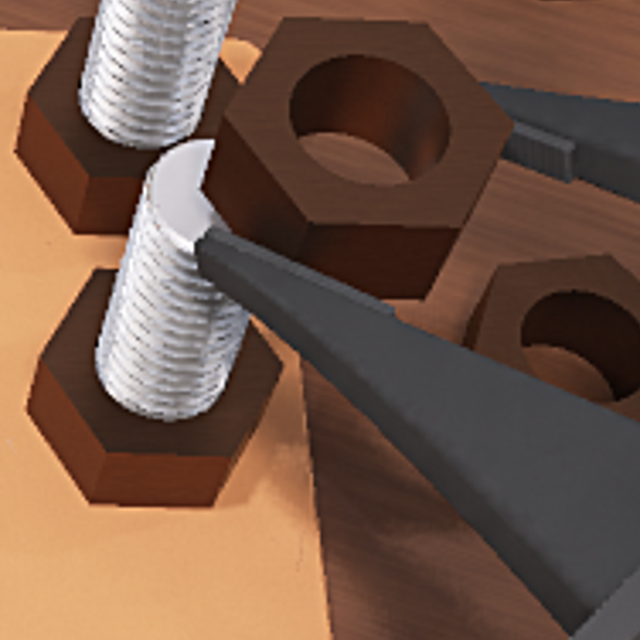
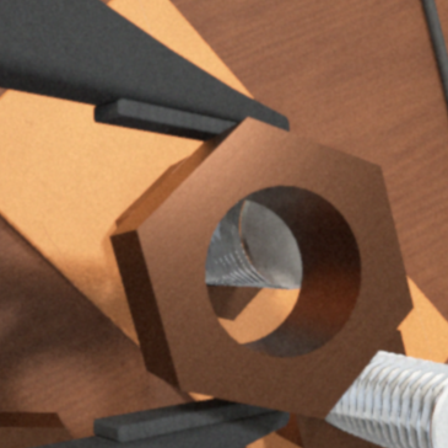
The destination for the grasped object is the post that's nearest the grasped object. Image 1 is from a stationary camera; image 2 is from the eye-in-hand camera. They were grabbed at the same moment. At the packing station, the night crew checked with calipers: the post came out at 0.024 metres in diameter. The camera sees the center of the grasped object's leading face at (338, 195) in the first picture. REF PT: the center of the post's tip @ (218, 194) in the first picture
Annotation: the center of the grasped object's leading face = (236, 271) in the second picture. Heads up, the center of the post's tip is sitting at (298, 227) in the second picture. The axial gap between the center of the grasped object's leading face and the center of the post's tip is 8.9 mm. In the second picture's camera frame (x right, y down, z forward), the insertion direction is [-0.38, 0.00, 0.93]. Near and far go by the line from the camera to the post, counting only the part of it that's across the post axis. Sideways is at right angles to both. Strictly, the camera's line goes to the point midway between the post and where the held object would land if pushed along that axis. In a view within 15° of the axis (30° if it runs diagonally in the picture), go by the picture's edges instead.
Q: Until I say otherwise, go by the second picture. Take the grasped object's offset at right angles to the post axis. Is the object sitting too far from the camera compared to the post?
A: No
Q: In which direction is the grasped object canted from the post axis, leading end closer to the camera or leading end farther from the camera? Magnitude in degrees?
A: 0°
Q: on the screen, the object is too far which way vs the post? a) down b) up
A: a
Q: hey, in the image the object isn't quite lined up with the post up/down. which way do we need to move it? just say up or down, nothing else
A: up
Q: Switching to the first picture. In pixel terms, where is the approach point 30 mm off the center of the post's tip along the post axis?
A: (256, 83)
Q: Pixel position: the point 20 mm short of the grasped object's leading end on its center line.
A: (369, 120)
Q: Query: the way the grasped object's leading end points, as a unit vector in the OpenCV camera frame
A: [-0.04, 0.56, 0.83]
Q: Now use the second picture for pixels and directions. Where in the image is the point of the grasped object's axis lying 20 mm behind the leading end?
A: (285, 271)
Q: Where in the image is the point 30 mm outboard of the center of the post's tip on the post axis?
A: (384, 216)
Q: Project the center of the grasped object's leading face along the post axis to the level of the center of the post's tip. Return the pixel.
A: (219, 271)
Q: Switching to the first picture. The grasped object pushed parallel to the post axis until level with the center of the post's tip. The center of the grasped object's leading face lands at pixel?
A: (326, 227)
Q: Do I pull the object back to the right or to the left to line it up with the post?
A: left
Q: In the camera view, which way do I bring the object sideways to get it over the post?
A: To the left
